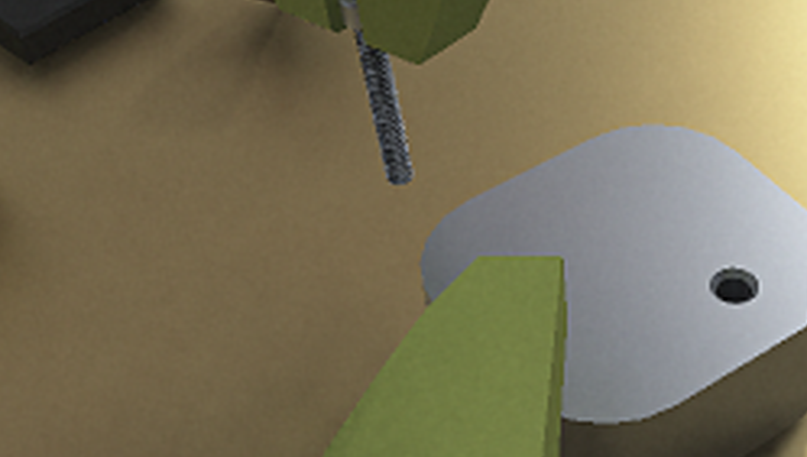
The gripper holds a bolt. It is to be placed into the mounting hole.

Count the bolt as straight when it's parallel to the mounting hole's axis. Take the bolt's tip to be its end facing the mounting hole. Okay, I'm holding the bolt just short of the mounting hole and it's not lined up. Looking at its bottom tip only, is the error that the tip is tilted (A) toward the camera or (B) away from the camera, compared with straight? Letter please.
A

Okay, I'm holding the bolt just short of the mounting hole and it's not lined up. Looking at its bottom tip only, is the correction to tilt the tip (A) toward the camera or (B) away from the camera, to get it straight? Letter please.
B

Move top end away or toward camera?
toward

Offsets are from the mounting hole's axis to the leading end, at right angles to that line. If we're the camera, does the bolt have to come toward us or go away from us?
toward us

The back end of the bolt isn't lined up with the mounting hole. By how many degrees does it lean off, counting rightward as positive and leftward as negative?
-4.0°

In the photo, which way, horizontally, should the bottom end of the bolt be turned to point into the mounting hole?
Left

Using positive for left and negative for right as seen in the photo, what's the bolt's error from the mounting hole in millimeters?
+34.3 mm

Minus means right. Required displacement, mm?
-34.3 mm

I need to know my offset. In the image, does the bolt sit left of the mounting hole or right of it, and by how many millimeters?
Left of it, 34.3 mm
